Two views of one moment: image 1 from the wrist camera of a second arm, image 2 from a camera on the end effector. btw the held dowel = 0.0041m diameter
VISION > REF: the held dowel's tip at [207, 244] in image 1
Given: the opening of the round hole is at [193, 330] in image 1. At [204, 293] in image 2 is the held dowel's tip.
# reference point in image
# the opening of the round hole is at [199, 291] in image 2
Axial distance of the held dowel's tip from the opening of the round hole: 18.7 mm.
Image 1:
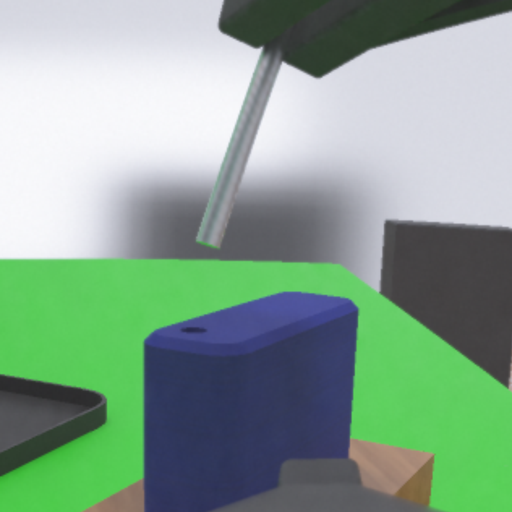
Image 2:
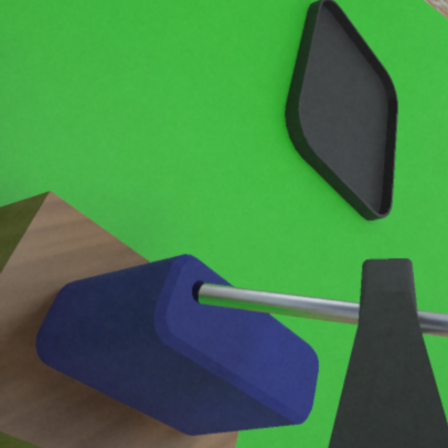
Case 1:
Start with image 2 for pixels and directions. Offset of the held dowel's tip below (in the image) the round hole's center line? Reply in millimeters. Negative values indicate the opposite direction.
0.7
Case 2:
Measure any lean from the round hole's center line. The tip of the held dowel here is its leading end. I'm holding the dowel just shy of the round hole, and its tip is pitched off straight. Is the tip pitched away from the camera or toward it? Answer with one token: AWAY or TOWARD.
TOWARD
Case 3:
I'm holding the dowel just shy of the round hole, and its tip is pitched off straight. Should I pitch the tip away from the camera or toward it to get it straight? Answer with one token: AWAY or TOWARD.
AWAY
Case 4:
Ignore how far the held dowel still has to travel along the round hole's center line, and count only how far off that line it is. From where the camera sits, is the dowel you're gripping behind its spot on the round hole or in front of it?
In front
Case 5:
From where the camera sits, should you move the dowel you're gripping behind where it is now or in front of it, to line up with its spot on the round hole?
Behind
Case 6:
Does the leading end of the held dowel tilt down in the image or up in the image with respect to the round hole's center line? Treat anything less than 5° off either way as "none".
up
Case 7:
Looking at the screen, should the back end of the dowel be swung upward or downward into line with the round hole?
upward
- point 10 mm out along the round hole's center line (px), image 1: [195, 278]
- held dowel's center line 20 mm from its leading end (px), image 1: [244, 133]
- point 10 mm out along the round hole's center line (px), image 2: [231, 284]
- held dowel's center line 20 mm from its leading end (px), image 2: [292, 305]
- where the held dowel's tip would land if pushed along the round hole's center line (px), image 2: [137, 307]
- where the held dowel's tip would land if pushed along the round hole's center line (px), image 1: [204, 353]
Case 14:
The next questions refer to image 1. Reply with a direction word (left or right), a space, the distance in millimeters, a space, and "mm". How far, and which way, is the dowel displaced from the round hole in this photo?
right 2.0 mm
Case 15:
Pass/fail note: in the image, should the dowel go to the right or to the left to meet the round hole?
To the left
